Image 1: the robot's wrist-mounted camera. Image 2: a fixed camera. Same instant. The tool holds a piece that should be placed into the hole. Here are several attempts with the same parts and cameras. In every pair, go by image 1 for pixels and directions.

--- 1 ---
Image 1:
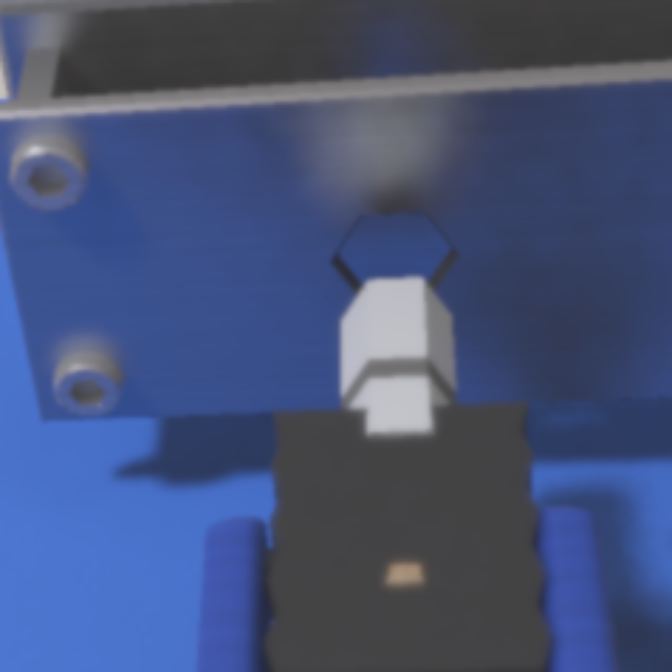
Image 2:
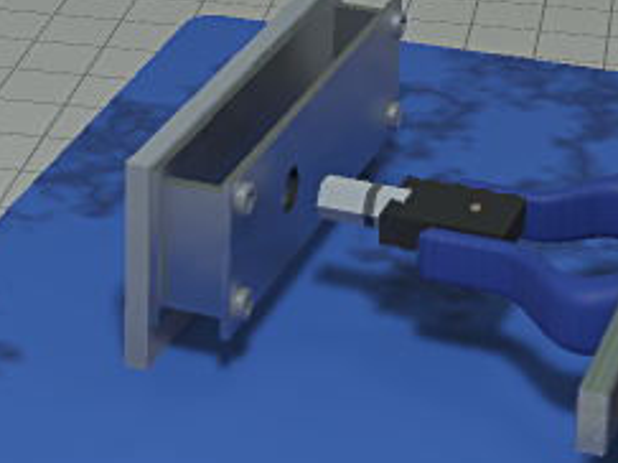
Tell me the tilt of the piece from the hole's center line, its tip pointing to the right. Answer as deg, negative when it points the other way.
0

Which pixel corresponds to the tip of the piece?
(396, 314)

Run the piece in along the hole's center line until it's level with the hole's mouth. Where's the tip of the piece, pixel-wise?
(394, 258)

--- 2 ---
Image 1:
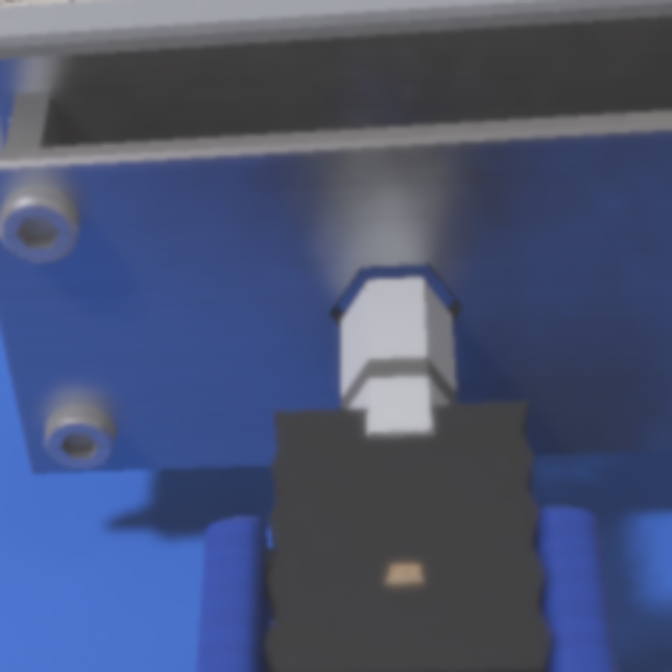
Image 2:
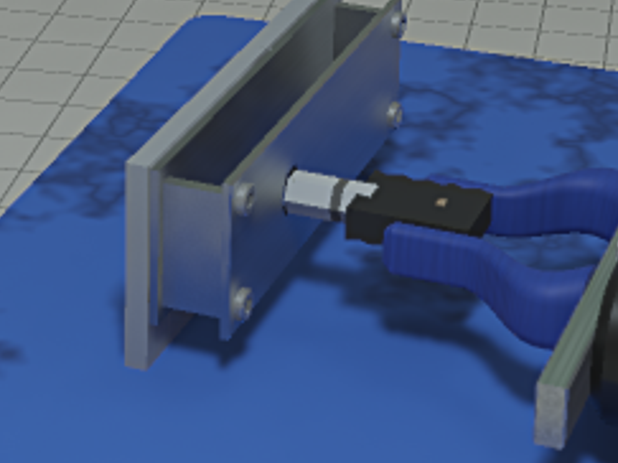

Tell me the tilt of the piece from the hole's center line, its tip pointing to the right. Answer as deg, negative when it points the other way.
0

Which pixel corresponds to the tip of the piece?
(396, 314)

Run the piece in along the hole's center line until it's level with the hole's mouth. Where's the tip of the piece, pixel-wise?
(396, 313)

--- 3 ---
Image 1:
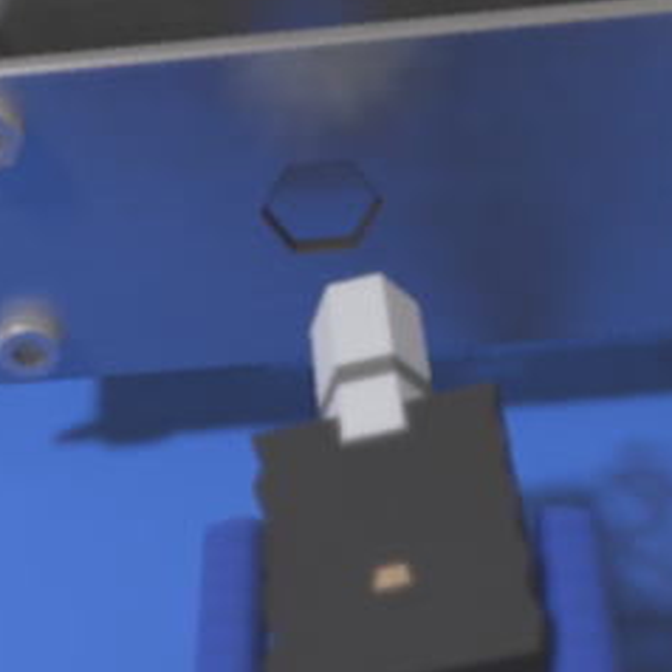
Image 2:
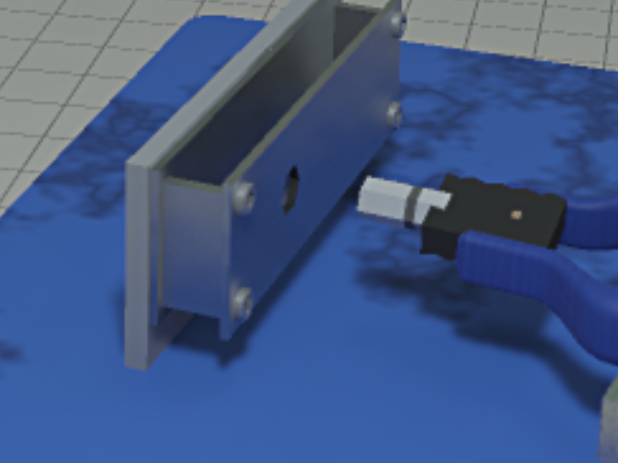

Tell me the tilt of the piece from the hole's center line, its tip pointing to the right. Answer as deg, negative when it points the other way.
-1

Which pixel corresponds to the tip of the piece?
(363, 313)

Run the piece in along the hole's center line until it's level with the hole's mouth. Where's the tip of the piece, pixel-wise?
(351, 206)
